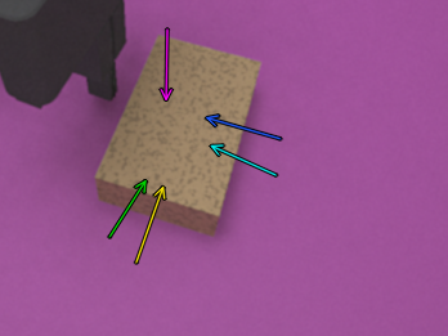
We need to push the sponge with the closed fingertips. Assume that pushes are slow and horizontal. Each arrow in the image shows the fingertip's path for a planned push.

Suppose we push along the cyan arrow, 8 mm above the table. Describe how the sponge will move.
It slides along with almost no turn.
